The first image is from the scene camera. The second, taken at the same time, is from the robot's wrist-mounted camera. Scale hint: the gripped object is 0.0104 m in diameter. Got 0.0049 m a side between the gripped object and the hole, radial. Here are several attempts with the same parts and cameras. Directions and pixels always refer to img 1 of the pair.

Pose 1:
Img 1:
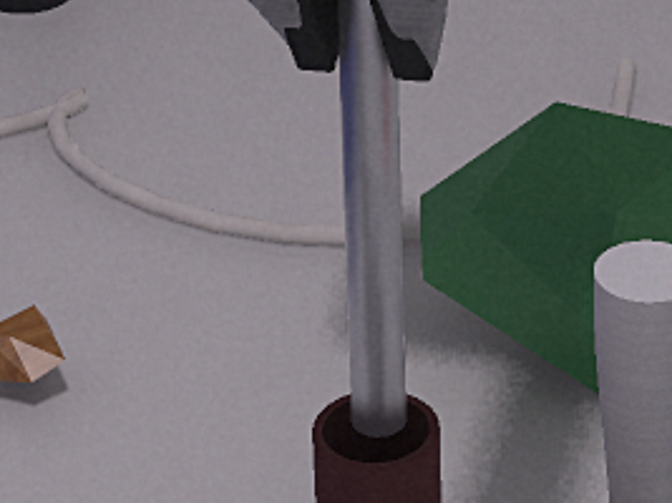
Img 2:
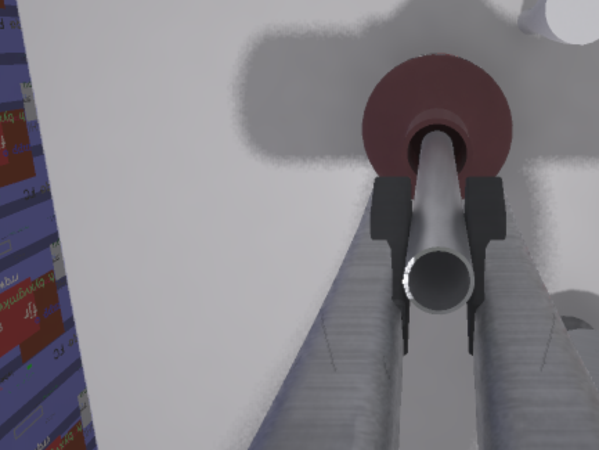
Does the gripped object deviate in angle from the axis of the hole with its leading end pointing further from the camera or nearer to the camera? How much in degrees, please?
0°
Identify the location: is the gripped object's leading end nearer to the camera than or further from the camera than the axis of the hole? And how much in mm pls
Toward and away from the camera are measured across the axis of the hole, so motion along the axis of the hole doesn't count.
2 mm further
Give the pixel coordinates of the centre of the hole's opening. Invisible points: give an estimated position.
(376, 428)
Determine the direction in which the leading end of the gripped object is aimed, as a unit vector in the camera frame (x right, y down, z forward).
[0.00, 0.89, 0.45]

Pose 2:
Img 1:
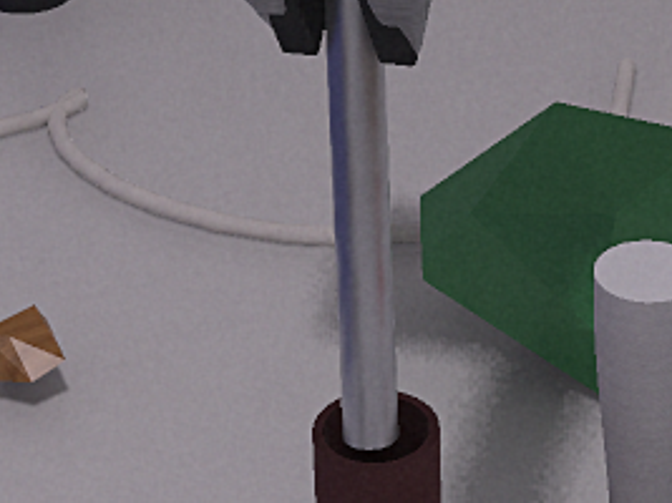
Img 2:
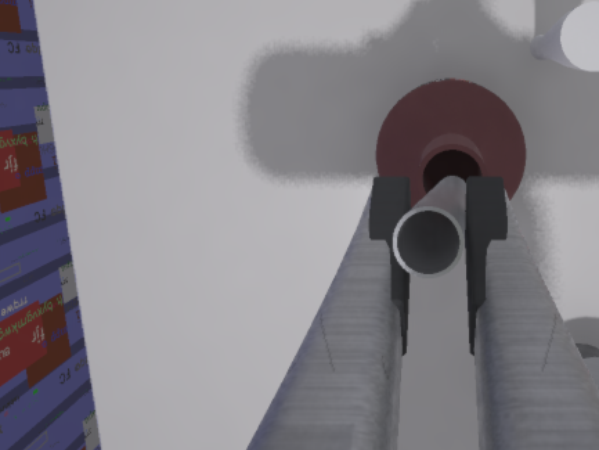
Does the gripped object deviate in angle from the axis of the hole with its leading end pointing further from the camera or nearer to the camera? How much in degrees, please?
9° nearer
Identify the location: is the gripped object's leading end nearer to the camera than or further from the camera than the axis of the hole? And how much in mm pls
4 mm nearer
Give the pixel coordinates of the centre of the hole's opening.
(376, 428)
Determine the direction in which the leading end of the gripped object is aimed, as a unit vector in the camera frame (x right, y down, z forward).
[0.02, 0.95, 0.31]

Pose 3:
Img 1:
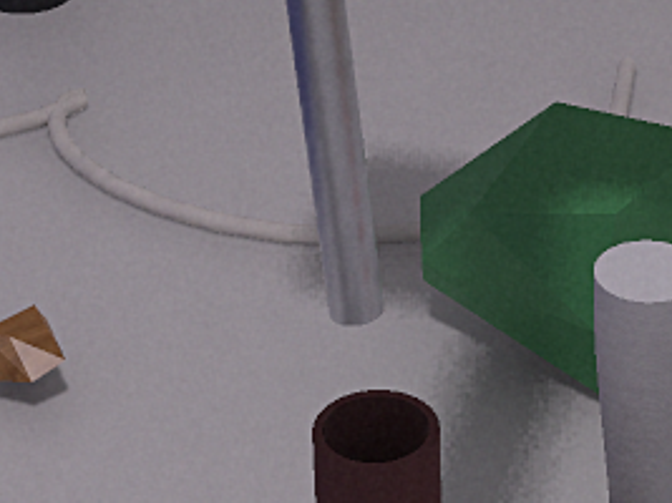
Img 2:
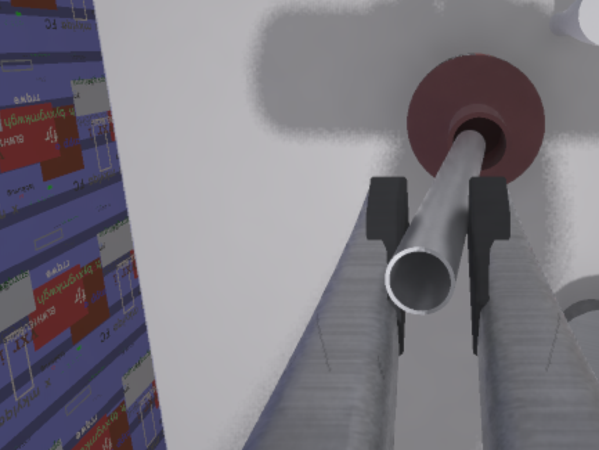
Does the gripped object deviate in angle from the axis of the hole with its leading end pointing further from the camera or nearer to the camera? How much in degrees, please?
1° nearer
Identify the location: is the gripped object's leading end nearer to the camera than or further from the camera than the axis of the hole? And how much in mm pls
4 mm further
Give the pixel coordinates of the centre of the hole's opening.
(376, 428)
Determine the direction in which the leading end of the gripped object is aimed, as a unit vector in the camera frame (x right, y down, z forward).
[0.09, 0.90, 0.43]

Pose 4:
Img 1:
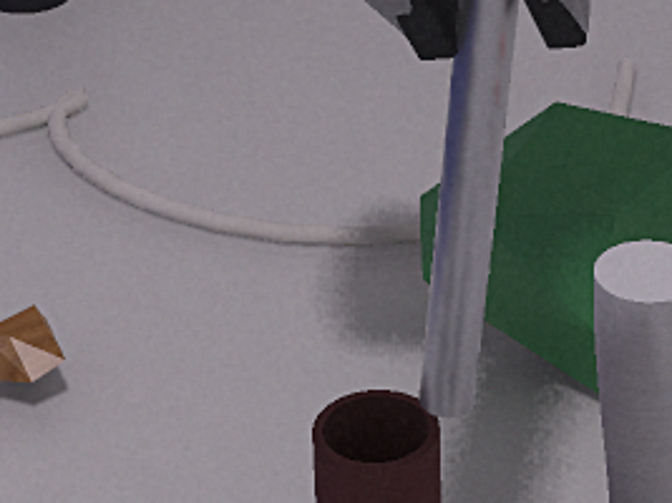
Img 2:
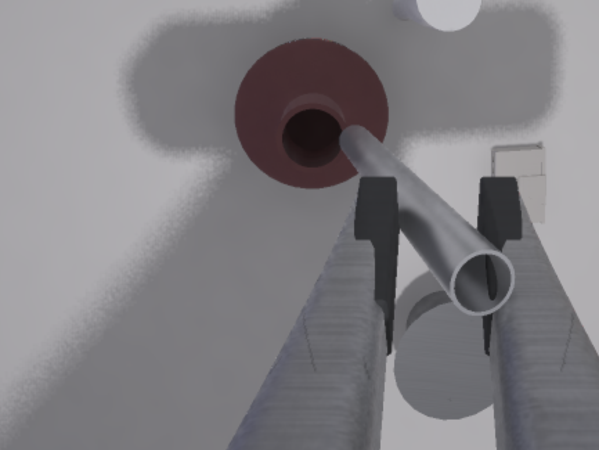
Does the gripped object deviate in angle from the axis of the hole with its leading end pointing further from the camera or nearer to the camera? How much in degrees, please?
2° further
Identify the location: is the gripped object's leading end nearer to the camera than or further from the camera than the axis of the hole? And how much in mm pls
3 mm nearer
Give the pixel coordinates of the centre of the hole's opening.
(376, 428)
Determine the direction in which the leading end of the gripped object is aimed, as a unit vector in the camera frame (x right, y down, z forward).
[-0.09, 0.88, 0.47]

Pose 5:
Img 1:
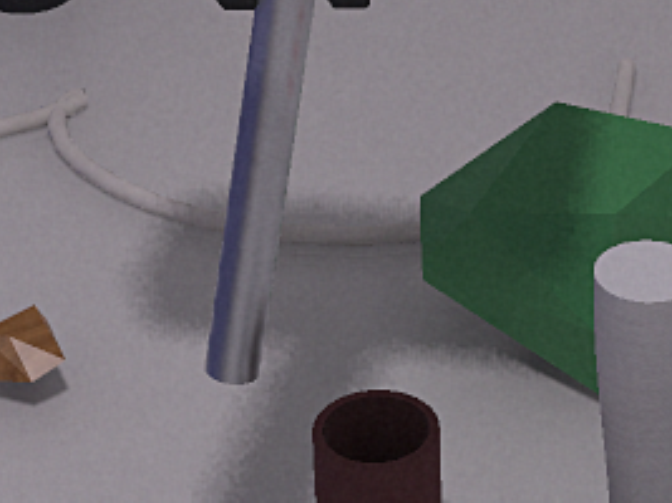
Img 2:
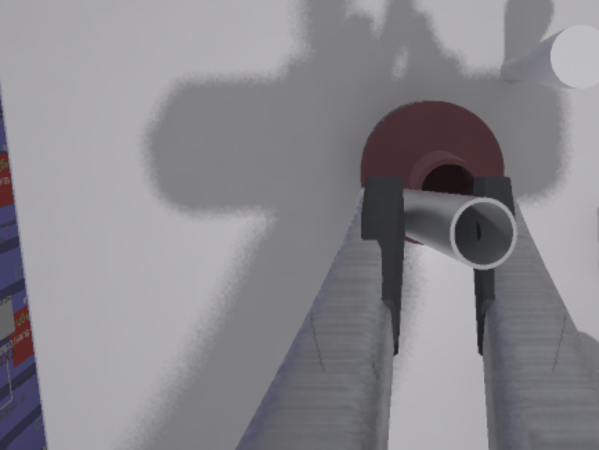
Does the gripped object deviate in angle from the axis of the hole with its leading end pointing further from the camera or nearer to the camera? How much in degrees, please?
4° nearer
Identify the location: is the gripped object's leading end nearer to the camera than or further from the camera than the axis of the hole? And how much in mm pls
7 mm further
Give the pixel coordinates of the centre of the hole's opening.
(376, 428)
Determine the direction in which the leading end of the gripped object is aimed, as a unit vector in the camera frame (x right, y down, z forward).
[-0.16, 0.92, 0.36]
